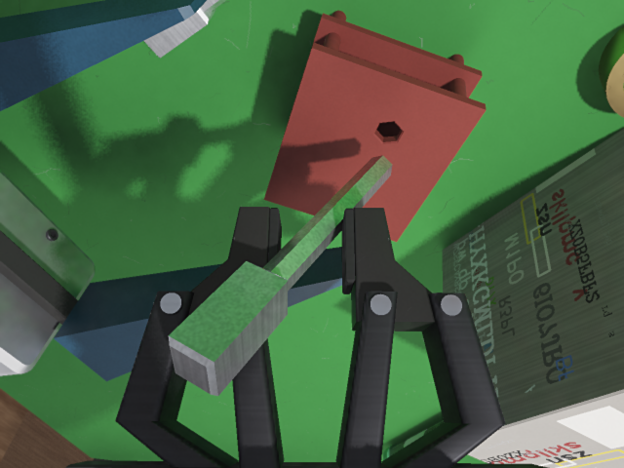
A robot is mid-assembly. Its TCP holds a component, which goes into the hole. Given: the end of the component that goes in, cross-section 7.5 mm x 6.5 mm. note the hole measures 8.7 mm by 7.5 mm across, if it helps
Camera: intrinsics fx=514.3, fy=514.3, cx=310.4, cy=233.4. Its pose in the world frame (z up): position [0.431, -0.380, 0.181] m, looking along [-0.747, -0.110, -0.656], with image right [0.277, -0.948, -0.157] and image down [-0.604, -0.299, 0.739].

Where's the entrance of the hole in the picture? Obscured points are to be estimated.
(388, 132)
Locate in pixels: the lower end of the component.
(381, 165)
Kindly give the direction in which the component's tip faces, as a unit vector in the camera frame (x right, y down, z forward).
[0.51, -0.54, 0.67]
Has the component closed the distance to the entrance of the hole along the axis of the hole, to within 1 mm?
no
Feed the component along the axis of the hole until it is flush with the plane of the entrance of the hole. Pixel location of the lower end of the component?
(385, 130)
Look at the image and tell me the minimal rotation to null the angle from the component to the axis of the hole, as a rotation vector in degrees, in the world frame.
[24, -2, 0]
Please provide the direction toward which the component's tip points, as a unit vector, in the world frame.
[-0.03, -0.40, -0.92]
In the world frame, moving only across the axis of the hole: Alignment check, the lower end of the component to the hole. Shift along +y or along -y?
-y
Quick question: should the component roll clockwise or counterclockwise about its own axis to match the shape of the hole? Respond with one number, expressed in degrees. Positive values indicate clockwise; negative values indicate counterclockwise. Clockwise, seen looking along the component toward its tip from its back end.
16.8
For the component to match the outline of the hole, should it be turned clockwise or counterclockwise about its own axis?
clockwise
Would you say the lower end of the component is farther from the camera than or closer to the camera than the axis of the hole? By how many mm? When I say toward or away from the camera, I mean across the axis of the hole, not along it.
closer, 0.6 mm
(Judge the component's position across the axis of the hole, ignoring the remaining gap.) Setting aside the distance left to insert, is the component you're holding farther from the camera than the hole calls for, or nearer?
Nearer
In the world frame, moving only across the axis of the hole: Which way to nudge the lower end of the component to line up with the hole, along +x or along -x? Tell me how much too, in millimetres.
-x, 0.3 mm
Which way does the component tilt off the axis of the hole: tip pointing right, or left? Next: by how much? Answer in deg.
right, 21.7°
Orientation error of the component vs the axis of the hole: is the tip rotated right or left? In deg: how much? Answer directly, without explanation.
right, 21.7°
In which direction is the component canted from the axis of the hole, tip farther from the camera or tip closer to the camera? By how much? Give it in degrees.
farther, 9.6°
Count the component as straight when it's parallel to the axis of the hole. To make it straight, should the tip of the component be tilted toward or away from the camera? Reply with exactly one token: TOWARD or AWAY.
TOWARD
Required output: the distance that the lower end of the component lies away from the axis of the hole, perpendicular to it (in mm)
1.1 mm
